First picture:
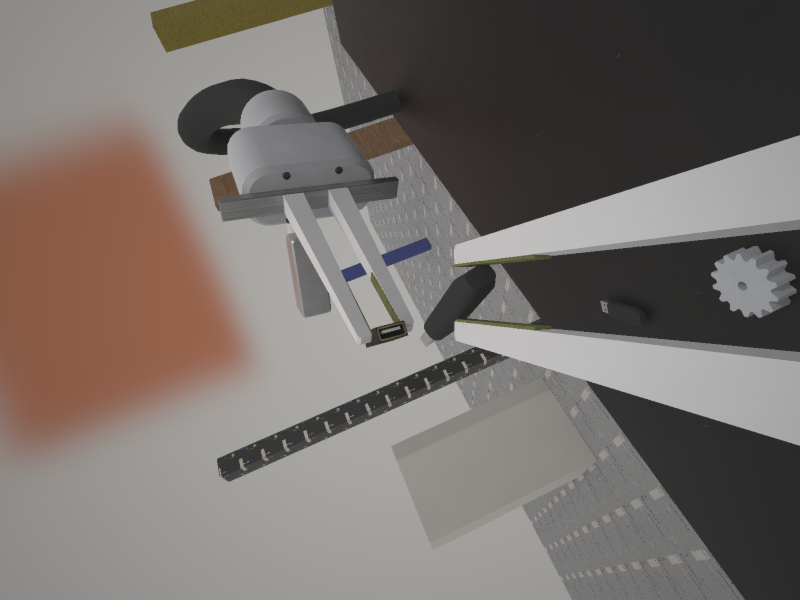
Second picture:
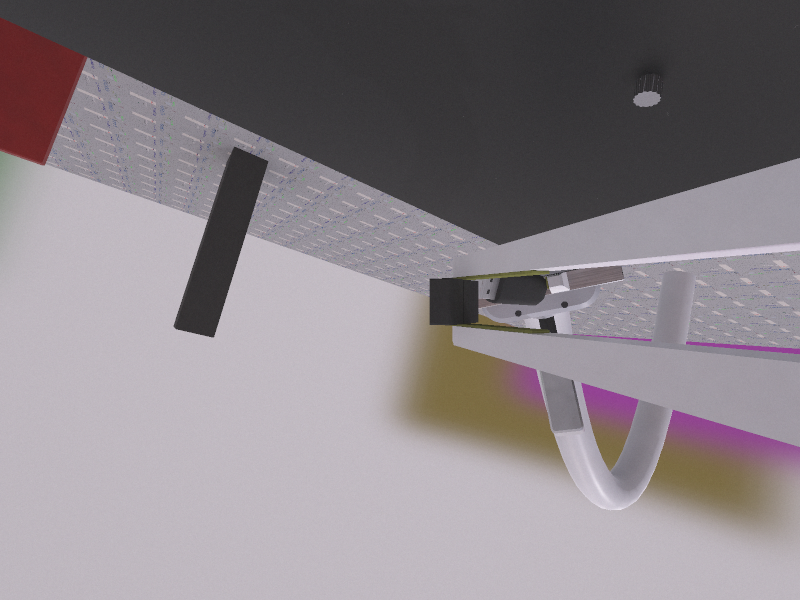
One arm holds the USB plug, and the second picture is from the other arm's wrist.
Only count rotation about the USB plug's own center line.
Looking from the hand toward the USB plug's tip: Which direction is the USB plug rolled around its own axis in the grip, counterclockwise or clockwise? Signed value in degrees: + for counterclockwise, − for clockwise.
30.6
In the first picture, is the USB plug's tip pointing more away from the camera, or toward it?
away
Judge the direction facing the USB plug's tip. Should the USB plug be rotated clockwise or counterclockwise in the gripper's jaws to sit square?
counterclockwise
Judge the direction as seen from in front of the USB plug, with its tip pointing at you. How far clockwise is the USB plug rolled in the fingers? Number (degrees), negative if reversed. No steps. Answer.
30.6
